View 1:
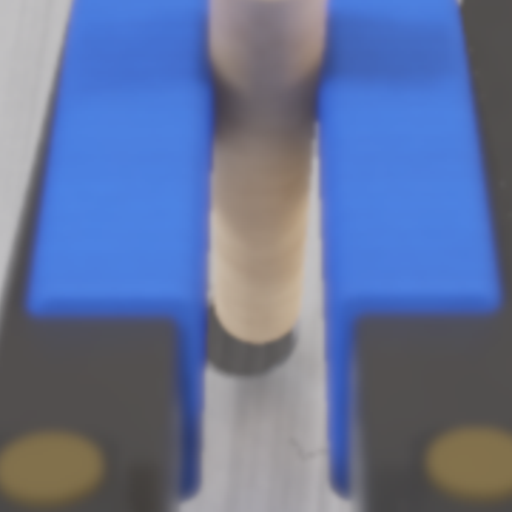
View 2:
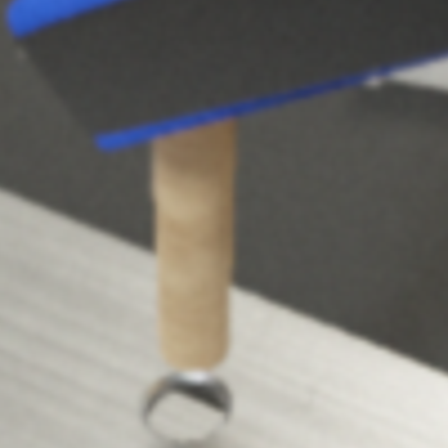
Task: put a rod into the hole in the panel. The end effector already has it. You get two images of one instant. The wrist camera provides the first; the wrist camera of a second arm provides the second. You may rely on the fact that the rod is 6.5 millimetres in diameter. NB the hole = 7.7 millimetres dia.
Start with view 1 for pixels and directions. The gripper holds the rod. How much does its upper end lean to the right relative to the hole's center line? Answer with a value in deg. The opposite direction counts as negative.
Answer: 0.6
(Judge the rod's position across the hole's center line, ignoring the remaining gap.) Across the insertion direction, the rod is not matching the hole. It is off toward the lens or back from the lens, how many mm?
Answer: Toward the lens, 1.1 mm.
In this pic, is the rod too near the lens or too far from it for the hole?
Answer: Too near
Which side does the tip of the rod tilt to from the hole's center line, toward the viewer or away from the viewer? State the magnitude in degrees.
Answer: 6.4 degrees away
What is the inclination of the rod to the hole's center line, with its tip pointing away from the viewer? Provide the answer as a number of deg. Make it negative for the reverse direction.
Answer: 6.4
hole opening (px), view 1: (243, 326)
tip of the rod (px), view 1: (258, 300)
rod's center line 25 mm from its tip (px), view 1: (262, 190)
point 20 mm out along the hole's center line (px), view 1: (242, 217)
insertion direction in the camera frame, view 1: [-0.04, 0.54, 0.84]
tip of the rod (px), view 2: (194, 345)
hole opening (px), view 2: (186, 405)
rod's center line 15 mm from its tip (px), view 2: (194, 233)
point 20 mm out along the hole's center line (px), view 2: (162, 254)
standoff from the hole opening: 7.6 mm
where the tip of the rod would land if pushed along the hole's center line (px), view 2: (202, 400)
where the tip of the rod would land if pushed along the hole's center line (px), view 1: (258, 339)
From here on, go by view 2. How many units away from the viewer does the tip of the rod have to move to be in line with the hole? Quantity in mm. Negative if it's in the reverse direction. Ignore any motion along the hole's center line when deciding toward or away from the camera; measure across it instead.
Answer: -0.3
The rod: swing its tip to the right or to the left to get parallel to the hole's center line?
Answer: right
